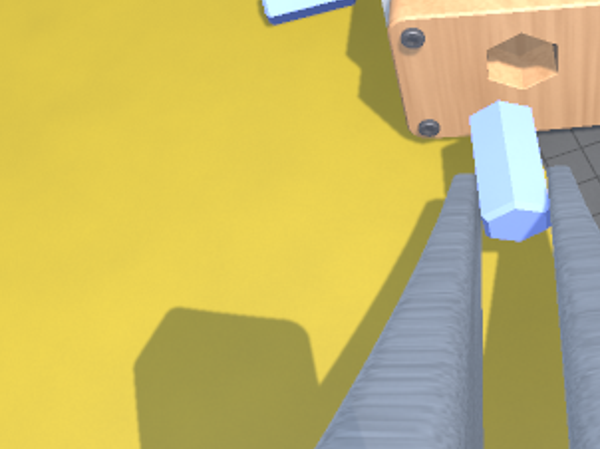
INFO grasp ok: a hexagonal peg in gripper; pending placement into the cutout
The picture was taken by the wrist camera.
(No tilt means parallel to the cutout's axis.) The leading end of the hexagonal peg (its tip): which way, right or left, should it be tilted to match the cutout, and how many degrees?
Right, 3°
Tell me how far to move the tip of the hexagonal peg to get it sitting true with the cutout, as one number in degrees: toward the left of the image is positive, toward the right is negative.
-3°
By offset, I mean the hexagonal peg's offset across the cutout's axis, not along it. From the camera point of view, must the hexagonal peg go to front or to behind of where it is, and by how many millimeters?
To front, 7 mm
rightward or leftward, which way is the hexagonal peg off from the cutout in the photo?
leftward
